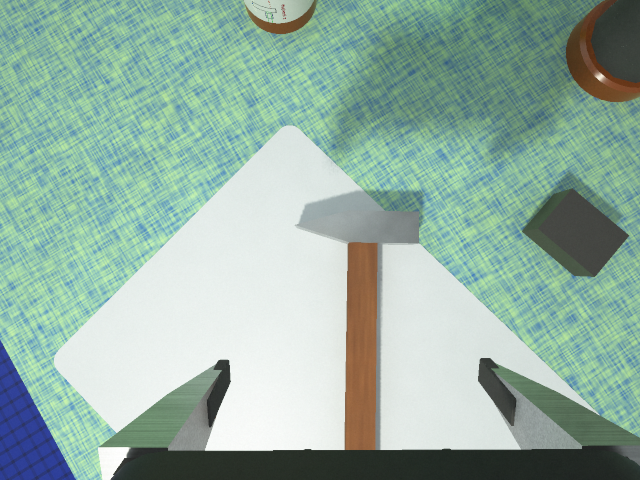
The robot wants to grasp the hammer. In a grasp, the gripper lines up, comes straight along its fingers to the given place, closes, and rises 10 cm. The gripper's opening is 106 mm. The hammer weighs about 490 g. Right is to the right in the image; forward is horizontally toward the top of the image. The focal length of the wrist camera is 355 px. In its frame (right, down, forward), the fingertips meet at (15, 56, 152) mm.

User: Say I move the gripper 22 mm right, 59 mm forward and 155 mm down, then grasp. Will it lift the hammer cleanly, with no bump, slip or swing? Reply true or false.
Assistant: true

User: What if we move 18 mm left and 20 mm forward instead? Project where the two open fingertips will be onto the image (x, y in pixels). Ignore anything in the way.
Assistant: (188, 324) and (434, 322)

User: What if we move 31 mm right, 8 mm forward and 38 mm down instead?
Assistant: (306, 335) and (504, 333)
